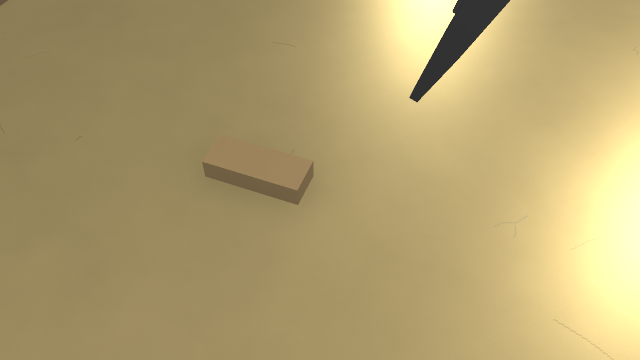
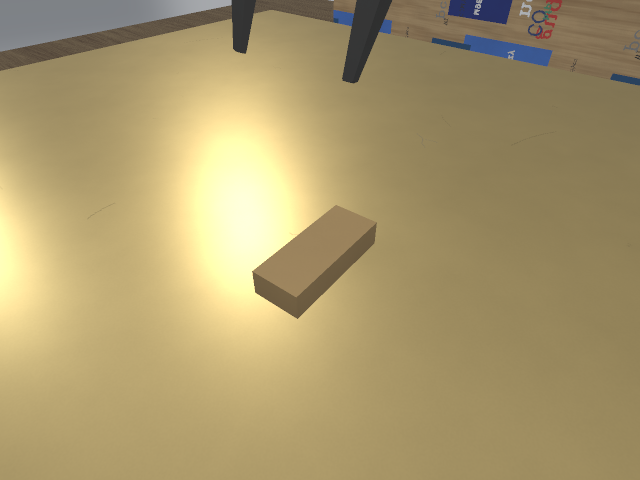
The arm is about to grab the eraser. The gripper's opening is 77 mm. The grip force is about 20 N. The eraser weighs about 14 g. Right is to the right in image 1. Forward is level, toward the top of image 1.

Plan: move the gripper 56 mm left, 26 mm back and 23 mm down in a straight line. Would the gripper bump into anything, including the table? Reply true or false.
false
